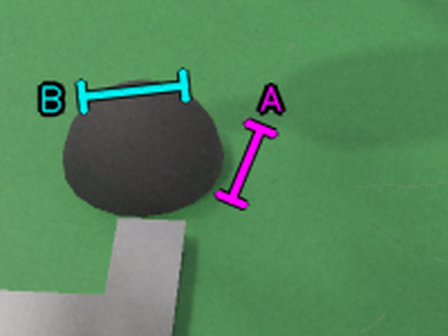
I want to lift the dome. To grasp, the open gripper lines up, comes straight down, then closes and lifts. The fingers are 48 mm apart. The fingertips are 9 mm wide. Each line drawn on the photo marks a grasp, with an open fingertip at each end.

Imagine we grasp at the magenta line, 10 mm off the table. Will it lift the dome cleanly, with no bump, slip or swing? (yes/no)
no
